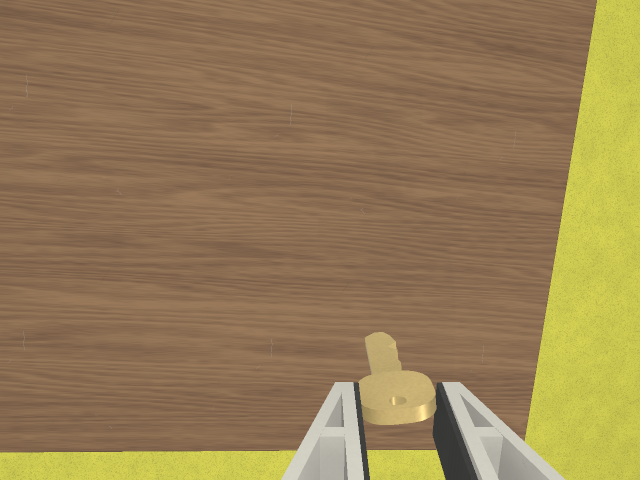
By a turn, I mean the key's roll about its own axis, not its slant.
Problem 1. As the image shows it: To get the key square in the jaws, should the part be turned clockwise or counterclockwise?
Clockwise
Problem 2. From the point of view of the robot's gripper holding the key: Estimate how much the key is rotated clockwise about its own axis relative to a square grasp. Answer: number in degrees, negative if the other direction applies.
-7
